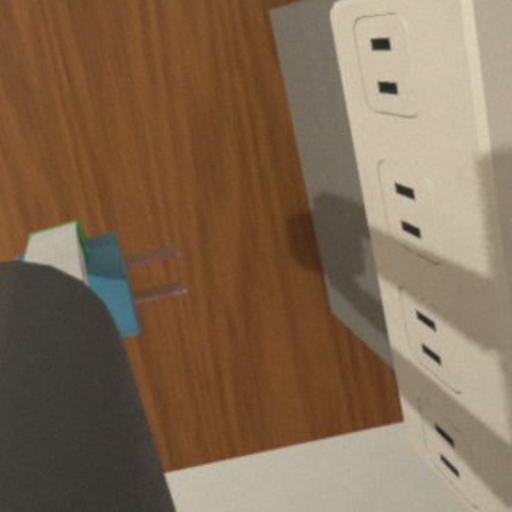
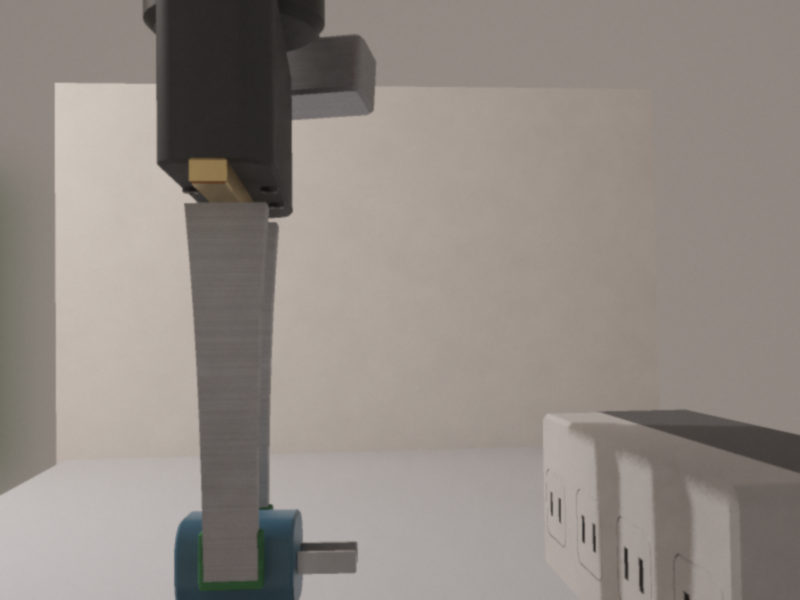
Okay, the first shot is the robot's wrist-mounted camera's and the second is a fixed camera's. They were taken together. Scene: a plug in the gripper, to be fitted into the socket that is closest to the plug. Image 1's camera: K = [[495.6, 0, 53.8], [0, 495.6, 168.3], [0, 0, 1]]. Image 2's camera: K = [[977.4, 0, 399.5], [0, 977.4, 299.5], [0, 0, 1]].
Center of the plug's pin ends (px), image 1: (180, 268)
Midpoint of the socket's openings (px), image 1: (407, 210)
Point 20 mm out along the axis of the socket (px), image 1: (342, 229)
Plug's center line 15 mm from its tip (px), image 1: (134, 279)
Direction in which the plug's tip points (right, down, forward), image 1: [0.97, -0.24, -0.06]
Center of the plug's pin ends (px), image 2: (357, 556)
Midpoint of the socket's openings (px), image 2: (588, 533)
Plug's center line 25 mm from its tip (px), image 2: (272, 558)
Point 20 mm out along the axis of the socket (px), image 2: (523, 535)
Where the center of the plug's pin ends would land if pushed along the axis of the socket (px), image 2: (589, 549)
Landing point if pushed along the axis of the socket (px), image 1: (397, 206)

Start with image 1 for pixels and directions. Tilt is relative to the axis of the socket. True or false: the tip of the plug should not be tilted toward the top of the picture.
False

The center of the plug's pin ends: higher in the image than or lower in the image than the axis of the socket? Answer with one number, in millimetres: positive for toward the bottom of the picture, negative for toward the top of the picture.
-1.9

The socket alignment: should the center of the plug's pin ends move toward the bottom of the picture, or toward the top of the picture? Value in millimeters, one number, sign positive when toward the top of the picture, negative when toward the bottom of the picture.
-1.9

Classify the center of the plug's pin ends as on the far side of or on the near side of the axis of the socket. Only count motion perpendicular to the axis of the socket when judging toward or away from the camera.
Far side

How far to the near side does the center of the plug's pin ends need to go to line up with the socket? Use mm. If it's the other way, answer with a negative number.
4.4

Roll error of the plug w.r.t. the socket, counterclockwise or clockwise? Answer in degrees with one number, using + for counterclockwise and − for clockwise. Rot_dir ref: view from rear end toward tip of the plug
0

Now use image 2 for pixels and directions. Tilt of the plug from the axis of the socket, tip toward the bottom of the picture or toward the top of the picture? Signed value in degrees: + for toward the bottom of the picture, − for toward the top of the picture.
1
